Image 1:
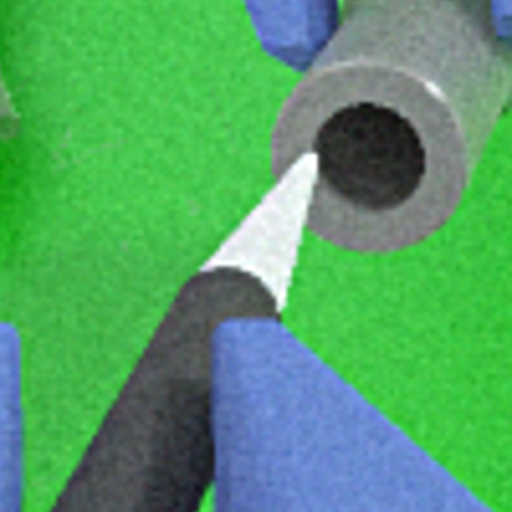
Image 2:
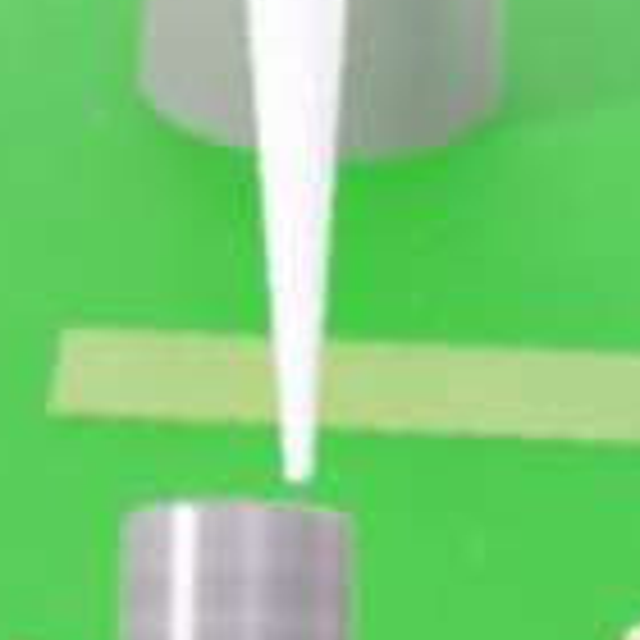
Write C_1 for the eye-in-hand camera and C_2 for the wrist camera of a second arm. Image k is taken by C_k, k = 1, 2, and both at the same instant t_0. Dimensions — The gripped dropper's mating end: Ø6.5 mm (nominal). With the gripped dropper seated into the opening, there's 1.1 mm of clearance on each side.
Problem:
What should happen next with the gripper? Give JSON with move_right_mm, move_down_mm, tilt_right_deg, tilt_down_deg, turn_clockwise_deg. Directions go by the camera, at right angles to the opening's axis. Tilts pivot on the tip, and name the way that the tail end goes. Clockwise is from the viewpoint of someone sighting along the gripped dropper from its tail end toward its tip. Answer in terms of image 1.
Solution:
{"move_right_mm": 4.0, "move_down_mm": 0.2, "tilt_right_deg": -1, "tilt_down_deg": -1, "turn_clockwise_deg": 0}
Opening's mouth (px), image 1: (368, 158)
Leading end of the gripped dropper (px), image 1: (309, 161)
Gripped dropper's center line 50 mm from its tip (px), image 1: (179, 408)
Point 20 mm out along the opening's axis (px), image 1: (322, 235)
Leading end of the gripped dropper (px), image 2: (299, 480)
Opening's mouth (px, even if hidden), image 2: (238, 519)
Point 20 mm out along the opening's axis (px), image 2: (244, 226)
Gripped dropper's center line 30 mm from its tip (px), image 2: (297, 49)
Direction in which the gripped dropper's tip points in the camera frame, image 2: [0.00, 0.98, -0.20]
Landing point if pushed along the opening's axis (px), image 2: (298, 518)
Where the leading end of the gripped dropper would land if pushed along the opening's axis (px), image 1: (315, 152)
